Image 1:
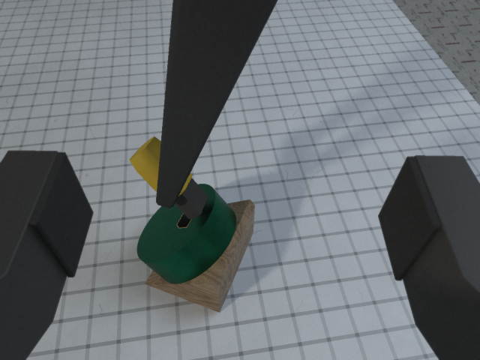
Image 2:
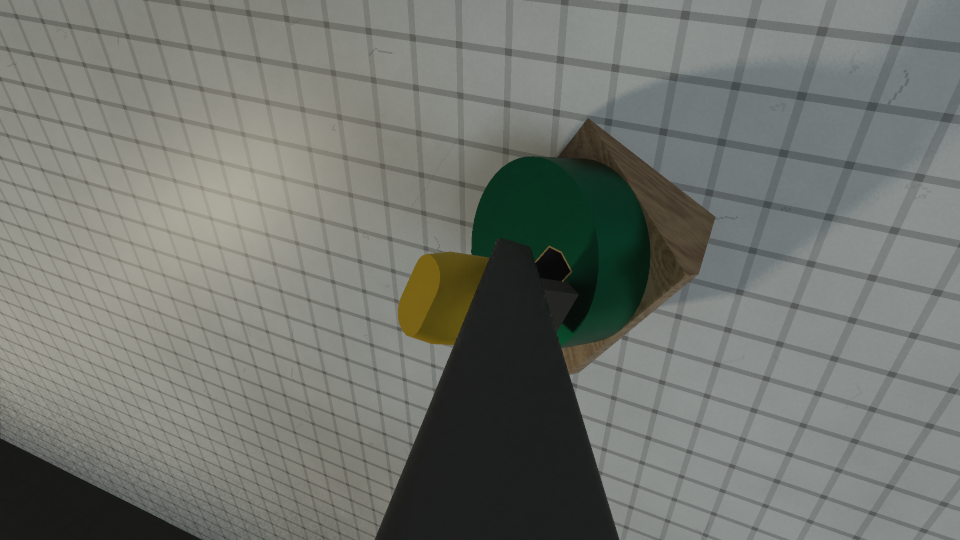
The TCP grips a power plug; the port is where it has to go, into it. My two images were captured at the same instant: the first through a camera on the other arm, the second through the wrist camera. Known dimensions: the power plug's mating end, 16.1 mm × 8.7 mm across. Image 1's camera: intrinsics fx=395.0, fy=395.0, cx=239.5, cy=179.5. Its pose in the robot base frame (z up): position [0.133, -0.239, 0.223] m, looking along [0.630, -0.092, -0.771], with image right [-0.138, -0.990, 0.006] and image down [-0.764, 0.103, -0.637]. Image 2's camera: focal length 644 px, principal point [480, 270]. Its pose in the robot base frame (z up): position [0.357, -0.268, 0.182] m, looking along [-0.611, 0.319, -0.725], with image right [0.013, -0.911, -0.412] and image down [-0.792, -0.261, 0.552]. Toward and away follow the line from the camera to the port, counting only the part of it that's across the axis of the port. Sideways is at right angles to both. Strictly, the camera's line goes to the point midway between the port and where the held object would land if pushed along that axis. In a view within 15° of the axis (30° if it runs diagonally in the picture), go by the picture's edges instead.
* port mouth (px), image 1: [188, 214]
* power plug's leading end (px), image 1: [198, 209]
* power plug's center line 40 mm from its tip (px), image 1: [143, 148]
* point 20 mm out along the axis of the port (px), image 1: [162, 189]
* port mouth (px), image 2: [545, 274]
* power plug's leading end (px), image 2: [554, 310]
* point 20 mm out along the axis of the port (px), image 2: [484, 280]
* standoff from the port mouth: 2.7 mm
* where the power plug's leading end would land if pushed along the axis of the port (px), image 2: [562, 308]
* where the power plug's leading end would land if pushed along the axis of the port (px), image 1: [201, 212]
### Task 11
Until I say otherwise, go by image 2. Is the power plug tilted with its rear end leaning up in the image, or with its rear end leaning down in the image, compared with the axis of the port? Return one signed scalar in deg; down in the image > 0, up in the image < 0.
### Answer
-10
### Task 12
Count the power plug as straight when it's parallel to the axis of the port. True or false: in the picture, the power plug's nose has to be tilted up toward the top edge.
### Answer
True
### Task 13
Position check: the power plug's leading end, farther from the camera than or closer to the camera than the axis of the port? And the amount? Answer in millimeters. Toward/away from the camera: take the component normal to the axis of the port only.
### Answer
closer, 5.1 mm
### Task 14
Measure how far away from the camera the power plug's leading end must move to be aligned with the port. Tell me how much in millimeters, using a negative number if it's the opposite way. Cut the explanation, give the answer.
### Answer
5.1
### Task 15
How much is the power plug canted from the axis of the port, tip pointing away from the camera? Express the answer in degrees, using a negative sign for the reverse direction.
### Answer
2
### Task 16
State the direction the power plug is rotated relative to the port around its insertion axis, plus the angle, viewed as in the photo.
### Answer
counterclockwise, 21°
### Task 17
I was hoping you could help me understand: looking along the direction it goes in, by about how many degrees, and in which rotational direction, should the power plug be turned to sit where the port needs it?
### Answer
21° clockwise
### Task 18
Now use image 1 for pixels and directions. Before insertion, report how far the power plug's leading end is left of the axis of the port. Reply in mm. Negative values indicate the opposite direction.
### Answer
-5.9
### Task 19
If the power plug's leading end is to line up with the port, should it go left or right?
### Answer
left
